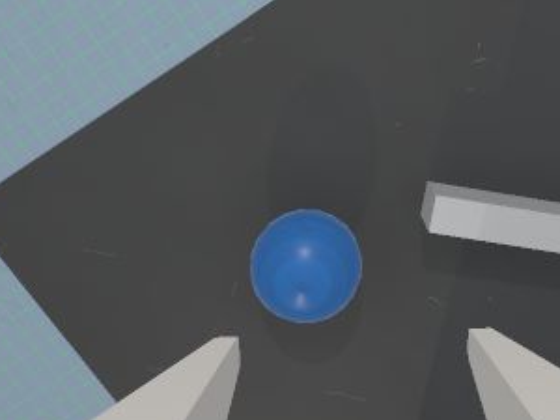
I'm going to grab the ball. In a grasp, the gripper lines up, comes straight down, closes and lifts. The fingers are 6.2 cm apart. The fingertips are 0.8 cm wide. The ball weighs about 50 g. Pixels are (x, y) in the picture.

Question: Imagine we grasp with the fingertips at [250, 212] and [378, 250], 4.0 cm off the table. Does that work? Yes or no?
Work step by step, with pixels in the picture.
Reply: Way in: clear.
The fingers overlap it by 0.8 cm from their tips.
They meet a corner or a slope.
That's too steep for friction to hold.
Answer: No
